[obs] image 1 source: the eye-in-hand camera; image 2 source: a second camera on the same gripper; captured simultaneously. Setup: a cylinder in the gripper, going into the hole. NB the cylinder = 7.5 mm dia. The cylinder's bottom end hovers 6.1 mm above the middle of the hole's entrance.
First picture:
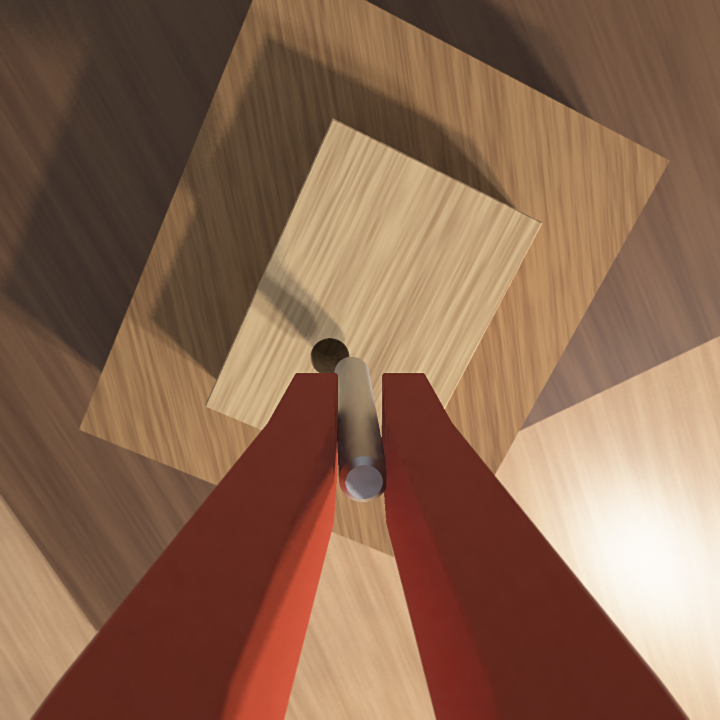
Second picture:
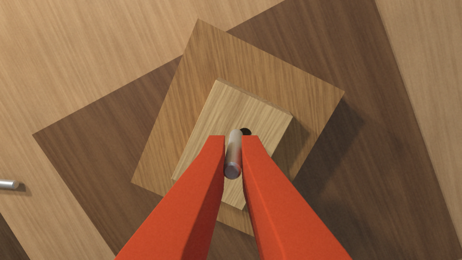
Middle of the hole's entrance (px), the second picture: [244, 134]
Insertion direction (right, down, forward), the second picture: [0.04, -0.26, 0.96]
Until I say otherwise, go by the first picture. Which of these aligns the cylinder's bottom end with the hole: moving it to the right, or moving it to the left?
Left
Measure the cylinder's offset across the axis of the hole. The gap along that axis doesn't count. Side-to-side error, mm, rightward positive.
4.5 mm
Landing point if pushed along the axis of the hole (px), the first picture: [350, 364]
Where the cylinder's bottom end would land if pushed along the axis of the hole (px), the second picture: [236, 132]
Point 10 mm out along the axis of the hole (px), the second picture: [244, 139]
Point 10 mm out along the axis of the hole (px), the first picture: [330, 369]
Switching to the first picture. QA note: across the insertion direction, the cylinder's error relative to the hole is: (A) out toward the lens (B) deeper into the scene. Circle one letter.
B
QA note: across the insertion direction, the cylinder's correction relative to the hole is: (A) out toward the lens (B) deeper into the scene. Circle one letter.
A
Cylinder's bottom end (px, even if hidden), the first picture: [351, 371]
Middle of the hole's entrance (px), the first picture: [329, 357]
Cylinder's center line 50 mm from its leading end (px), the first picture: [362, 466]
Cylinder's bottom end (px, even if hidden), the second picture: [236, 134]
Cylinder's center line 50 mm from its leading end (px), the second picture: [232, 166]
